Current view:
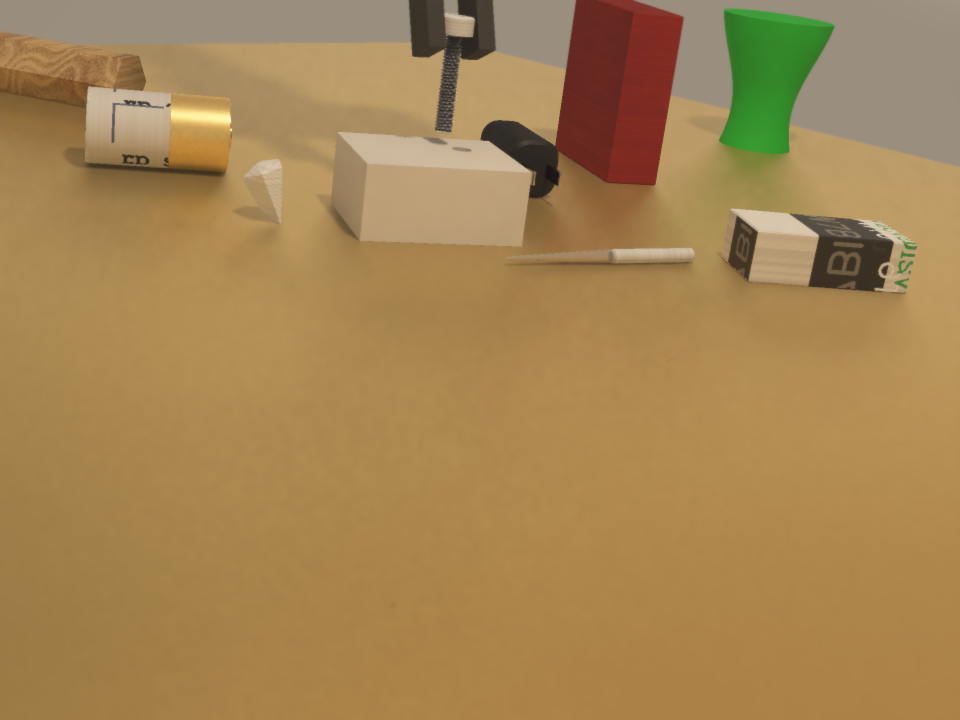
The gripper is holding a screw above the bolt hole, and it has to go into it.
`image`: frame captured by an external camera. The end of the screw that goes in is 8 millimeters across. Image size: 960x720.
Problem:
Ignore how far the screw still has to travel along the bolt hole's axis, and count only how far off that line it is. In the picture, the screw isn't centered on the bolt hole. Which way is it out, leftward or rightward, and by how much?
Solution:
Leftward, 8.7 mm
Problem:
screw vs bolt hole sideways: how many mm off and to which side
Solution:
8.7 mm, left
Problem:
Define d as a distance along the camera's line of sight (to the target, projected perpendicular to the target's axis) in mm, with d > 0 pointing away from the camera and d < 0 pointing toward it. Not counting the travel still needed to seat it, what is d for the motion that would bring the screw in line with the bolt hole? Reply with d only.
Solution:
-6.3
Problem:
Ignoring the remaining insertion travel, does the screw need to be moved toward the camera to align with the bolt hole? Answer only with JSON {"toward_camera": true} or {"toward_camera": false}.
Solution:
{"toward_camera": true}
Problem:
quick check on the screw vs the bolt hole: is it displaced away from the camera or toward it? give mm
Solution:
away from the camera, 6.3 mm
